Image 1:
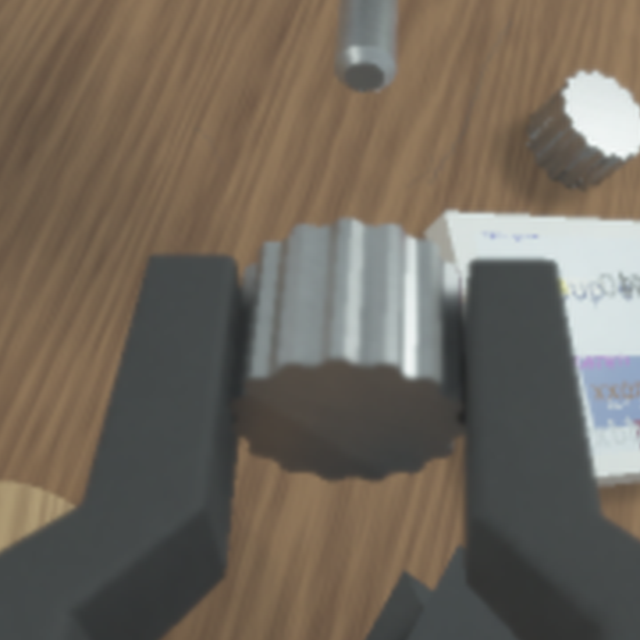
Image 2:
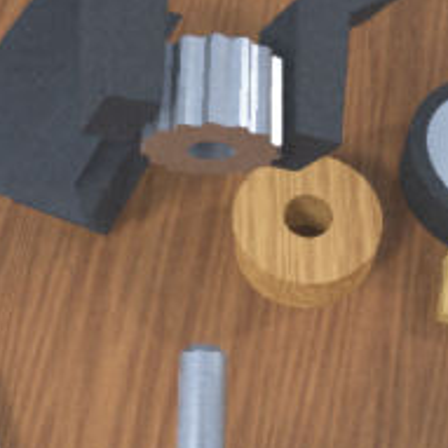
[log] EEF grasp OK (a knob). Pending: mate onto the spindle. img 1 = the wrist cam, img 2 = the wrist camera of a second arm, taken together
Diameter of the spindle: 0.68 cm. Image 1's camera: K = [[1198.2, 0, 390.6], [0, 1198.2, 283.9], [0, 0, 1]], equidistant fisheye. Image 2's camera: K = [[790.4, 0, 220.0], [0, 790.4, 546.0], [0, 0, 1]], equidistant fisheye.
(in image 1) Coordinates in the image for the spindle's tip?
(364, 76)

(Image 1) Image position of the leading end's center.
(353, 291)

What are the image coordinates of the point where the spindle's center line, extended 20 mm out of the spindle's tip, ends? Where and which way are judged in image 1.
(357, 215)

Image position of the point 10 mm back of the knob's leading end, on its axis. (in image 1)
(348, 382)

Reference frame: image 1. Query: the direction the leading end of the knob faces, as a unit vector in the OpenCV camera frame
[0.02, -0.79, 0.62]

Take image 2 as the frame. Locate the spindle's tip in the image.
(204, 346)

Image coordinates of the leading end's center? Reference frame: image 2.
(210, 151)

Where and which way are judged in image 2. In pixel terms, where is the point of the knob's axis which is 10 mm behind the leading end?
(213, 91)

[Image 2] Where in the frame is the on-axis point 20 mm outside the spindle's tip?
(208, 210)

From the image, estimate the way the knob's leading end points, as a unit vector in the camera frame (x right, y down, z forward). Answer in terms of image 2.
[-0.03, 0.99, 0.10]

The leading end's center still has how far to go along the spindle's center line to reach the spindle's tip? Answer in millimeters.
29.4 mm

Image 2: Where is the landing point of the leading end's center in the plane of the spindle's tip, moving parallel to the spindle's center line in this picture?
(204, 346)

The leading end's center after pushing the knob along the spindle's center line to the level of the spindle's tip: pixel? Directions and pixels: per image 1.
(364, 76)

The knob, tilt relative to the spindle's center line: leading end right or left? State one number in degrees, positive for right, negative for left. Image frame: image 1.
0.0
